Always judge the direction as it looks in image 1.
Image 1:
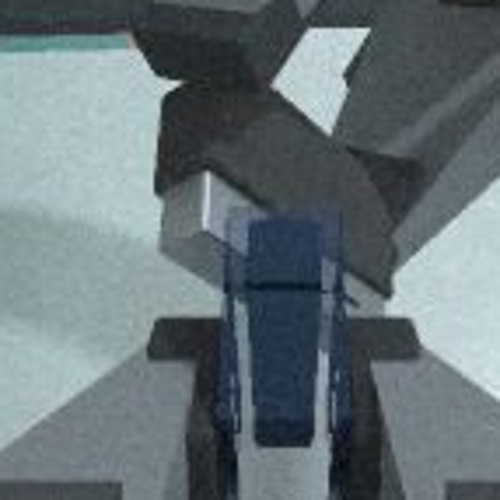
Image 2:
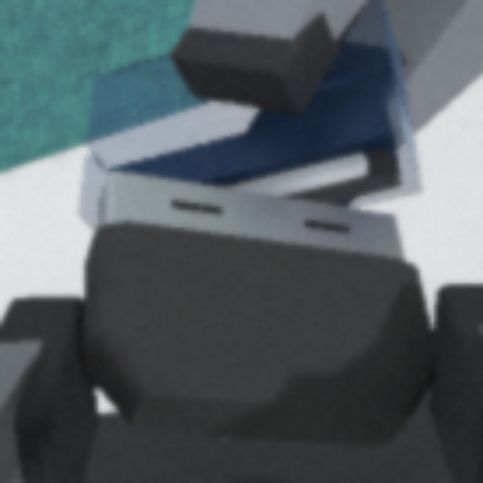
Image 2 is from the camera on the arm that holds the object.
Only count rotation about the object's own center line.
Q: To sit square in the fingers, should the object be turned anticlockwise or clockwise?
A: Clockwise
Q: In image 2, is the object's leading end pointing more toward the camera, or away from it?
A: Away
